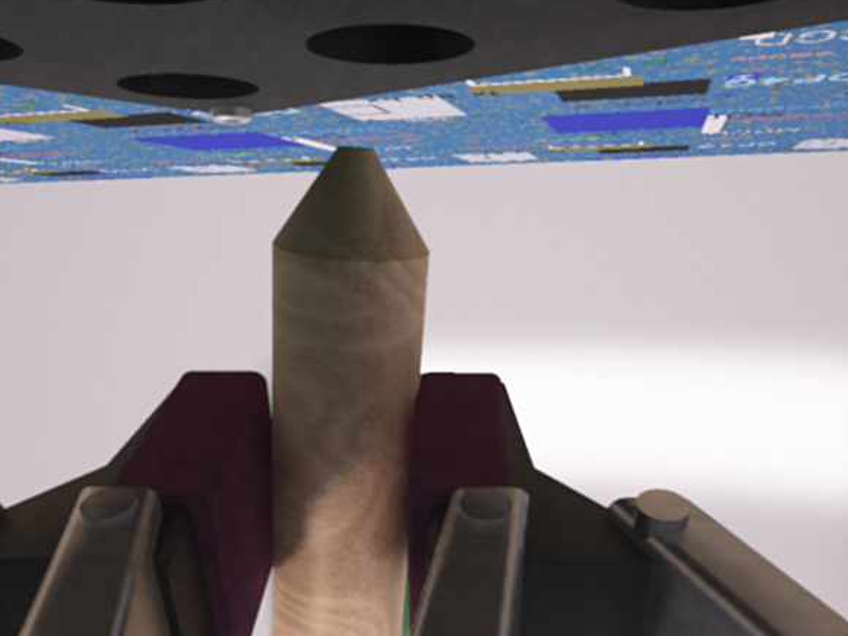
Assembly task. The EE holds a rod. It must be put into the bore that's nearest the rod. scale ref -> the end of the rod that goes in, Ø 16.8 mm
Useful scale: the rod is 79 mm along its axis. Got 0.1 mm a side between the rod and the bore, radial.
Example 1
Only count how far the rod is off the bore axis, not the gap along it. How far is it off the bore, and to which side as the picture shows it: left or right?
4 mm to the left
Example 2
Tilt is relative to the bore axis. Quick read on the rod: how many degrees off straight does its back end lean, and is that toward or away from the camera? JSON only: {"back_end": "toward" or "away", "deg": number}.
{"back_end": "away", "deg": 10}
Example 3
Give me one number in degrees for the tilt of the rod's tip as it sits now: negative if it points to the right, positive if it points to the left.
-5°
